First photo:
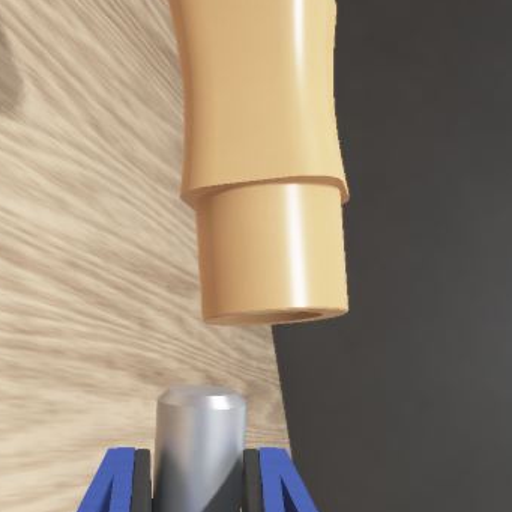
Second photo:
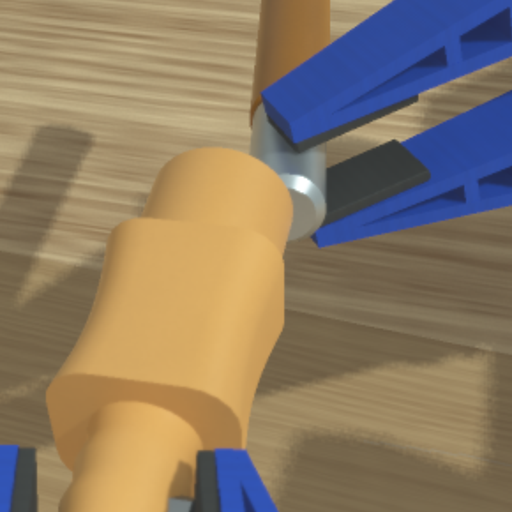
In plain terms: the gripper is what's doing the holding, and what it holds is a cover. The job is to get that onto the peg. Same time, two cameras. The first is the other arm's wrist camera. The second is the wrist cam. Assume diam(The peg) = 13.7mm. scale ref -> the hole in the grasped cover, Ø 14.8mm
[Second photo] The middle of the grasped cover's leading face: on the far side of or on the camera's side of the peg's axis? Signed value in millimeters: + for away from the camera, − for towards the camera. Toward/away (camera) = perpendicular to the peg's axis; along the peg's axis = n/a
-8.0

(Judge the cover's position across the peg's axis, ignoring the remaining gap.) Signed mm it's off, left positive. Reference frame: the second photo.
10.2 mm

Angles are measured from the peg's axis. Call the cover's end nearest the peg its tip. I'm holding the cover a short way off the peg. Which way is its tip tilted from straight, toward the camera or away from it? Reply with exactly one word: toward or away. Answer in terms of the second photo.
toward

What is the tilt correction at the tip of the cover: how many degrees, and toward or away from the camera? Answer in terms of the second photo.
10° away from the camera

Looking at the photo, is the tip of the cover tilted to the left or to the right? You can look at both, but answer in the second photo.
To the right.

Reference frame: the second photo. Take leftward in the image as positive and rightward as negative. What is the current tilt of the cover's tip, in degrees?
-8°

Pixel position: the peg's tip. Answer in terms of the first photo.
(203, 390)

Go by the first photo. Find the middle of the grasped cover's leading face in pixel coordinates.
(274, 317)

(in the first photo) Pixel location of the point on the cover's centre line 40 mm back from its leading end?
(257, 61)

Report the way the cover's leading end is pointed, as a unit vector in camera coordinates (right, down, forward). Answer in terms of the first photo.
[0.06, 1.00, -0.02]

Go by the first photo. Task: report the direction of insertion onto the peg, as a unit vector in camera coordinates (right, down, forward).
[-0.05, 0.99, 0.16]

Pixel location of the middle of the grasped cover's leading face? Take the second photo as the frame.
(222, 203)

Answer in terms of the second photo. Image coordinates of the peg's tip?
(284, 214)

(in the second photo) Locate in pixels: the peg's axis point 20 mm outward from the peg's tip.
(281, 283)

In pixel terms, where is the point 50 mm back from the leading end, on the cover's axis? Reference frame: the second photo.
(143, 446)

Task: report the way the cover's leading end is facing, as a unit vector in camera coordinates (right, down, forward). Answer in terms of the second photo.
[0.28, -0.75, 0.59]

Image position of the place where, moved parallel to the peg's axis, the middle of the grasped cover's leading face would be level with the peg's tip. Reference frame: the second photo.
(226, 169)

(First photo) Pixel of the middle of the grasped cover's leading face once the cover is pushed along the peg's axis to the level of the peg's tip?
(270, 386)

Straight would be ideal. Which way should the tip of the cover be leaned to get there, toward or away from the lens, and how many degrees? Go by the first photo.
Away from the lens, 10°

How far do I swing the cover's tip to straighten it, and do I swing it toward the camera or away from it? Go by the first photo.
10°, away from the camera
